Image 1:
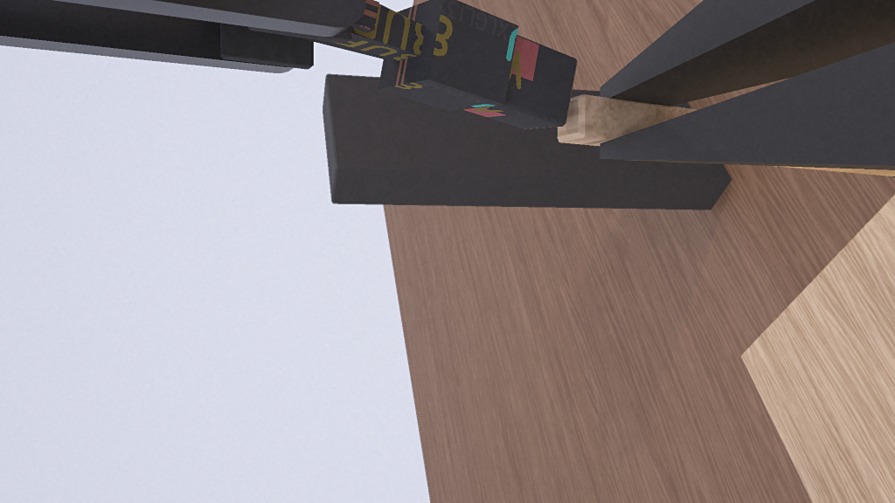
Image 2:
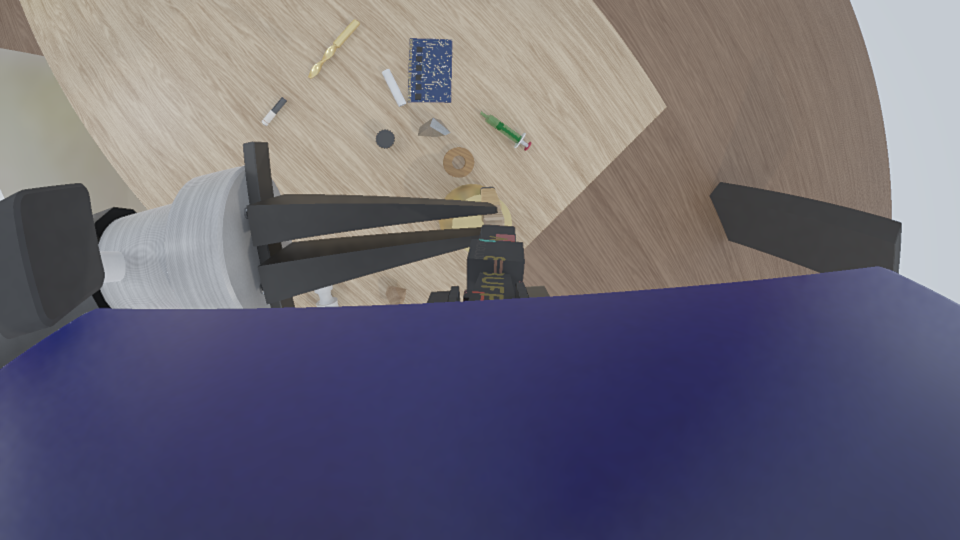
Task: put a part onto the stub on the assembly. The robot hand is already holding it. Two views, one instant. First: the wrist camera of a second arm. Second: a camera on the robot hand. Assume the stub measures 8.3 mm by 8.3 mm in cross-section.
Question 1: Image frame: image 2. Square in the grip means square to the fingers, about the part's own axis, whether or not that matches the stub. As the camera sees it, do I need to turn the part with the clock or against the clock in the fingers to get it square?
against
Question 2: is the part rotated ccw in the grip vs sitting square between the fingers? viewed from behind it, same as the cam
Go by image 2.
no
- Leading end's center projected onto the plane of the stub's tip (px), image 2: [497, 238]
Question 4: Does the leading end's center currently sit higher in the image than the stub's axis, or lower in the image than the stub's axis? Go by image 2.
Lower
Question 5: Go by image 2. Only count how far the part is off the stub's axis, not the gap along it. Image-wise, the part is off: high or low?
Low
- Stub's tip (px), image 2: [494, 227]
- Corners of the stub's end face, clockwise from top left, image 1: [557, 104], [578, 98], [578, 133], [557, 138]
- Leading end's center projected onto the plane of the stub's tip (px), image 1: [564, 97]
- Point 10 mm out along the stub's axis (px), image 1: [525, 113]
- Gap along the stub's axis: 3.5 mm
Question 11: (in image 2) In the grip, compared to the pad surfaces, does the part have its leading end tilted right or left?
Right
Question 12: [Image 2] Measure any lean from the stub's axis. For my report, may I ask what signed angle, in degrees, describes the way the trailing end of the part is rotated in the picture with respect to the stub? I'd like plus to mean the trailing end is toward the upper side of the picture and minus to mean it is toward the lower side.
-9°
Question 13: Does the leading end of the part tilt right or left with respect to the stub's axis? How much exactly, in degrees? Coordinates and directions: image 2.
Right, 4°
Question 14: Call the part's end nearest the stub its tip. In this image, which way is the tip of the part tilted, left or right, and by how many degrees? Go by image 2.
Right, 4 degrees
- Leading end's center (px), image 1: [550, 95]
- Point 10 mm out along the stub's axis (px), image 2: [495, 233]
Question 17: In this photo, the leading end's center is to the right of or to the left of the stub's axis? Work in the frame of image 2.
Right
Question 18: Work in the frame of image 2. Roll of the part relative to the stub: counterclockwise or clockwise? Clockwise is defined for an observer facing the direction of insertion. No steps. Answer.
Clockwise
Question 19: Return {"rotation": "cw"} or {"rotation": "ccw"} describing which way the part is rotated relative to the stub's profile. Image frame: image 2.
{"rotation": "cw"}
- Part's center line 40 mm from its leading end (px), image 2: [493, 292]
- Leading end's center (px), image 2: [497, 240]
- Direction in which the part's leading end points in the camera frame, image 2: [0.06, -0.46, 0.89]
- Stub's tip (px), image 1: [567, 118]
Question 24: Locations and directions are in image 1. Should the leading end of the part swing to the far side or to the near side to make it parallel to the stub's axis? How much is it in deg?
Near side, 3°
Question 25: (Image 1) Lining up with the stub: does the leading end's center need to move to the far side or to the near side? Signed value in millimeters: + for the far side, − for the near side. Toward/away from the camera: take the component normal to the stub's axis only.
-2.0
